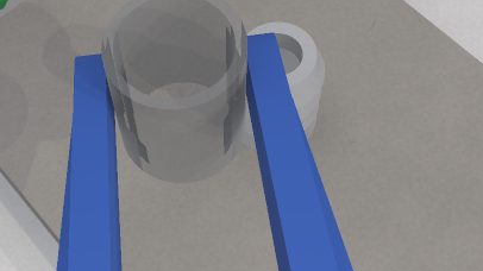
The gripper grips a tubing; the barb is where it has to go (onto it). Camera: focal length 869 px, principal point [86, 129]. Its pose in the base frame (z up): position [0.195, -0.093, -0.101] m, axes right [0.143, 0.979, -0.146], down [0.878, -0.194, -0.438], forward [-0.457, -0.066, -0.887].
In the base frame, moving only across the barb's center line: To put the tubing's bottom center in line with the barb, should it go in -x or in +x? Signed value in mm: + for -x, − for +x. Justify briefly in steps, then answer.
Move right ≈ 16.5 mm, along [0.22, 0.98, 0.00]
Move away from the camera ≈ 15.2 mm, along [-0.98, 0.22, 0.00]
x: 16.5 × 0.22 + 15.2 × -0.98 = -11.3 mm
So: 11.3

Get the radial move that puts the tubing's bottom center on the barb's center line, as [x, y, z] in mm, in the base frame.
[-11.2, 19.4, 0.0]

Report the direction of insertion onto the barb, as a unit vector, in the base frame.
[0.00, 0.00, -1.00]

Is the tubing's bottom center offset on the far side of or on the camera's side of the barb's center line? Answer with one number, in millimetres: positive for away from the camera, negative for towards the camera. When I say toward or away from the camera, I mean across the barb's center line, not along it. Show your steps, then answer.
Bottom at [182, 127], barb at [277, 54]
Gap along the axis ≈ 1.2 mm
Pushed straight on, it lands at [182, 130]
Its miss has a component of 75.6 px towards the camera
Scale that way ≈ 4.97 px/mm
Offset = 75.6 / 4.97 = 15.2 mm
So: -15.2

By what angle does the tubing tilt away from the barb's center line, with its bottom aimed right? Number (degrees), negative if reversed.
0

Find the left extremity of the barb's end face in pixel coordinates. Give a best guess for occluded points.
[239, 54]

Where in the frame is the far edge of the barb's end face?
[277, 21]

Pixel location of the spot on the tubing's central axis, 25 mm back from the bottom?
[174, 51]

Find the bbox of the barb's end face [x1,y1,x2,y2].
[239, 22, 316, 87]

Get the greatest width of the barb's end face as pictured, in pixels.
78 px

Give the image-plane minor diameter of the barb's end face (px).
65 px

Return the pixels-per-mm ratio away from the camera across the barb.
4.8
